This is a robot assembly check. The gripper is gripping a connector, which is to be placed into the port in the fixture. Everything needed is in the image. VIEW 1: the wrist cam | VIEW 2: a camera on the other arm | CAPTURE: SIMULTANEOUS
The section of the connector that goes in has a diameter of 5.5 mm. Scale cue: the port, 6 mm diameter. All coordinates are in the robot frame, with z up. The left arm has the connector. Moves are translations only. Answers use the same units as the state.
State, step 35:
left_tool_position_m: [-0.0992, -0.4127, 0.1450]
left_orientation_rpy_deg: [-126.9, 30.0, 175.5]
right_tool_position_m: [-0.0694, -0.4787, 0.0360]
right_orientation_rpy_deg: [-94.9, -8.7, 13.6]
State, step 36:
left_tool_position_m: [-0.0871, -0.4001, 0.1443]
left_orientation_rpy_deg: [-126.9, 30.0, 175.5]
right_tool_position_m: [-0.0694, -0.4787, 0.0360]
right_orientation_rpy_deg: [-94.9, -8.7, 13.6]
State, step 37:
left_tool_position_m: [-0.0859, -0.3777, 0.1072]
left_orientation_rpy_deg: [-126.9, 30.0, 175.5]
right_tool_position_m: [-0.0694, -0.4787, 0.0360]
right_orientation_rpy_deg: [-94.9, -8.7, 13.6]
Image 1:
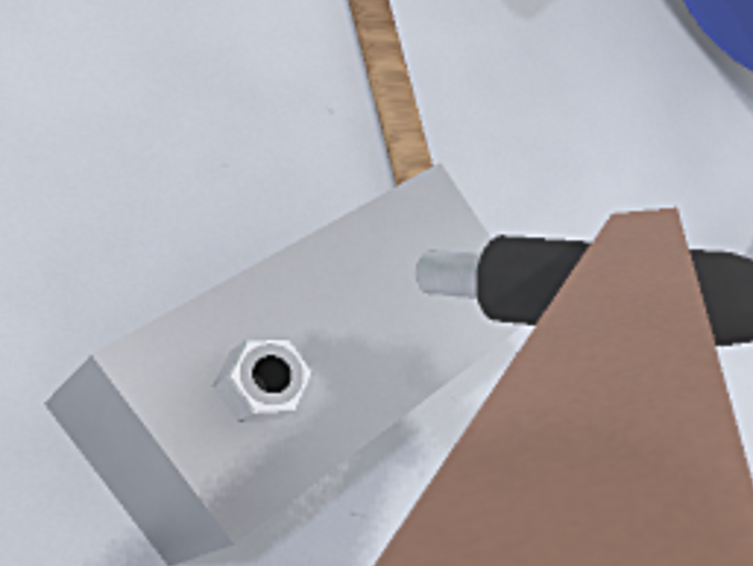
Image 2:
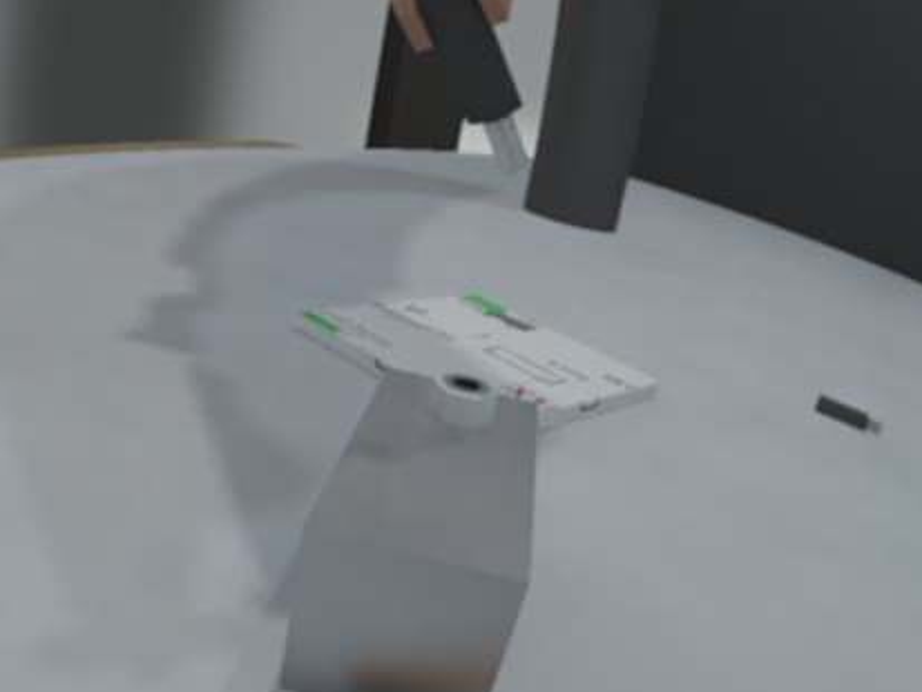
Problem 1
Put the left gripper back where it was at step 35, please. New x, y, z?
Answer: [-0.0992, -0.4127, 0.1450]
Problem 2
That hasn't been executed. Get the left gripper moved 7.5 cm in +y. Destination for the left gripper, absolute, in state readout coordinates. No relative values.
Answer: [-0.0859, -0.3027, 0.1072]
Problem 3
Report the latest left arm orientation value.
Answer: [-126.9, 30.0, 175.5]
